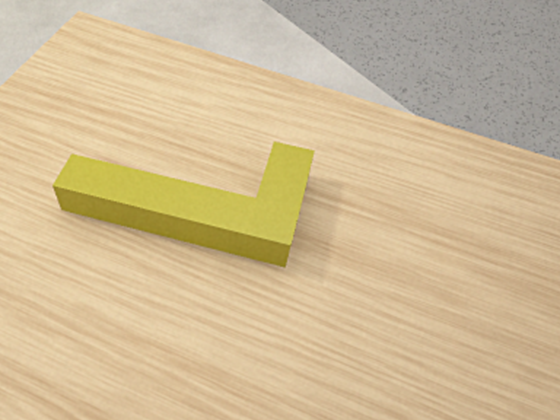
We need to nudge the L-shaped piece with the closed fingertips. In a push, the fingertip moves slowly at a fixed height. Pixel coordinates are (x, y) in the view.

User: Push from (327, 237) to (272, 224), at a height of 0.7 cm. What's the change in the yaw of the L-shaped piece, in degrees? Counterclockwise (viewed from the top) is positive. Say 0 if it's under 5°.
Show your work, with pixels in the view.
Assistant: In the view, it goes mostly left.
The center of mass is at (203, 203). Projected to the push's height, it's at (203, 208).
The push's line passes through the center of mass.
Pushing left, through the center of mass, slides it with almost no turn.
Answer: 0
